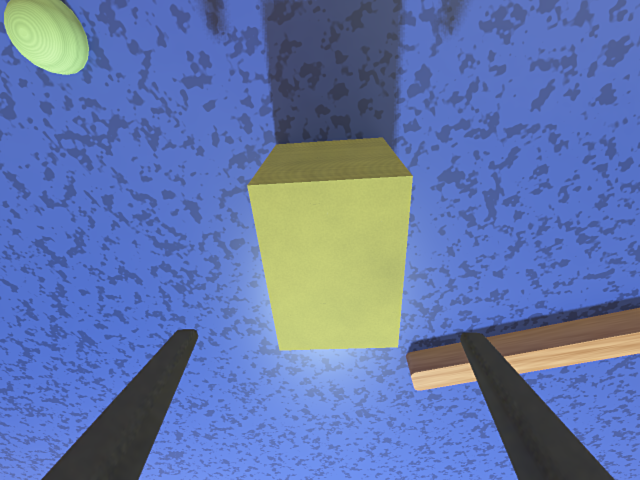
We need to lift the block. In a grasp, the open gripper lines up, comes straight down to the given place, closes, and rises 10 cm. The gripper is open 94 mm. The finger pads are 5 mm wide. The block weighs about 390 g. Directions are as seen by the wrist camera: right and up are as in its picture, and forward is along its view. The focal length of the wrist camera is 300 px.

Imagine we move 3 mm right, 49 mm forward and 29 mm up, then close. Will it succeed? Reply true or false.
true

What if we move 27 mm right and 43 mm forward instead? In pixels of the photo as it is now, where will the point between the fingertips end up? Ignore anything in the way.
[378, 307]

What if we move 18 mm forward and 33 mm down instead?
[326, 399]
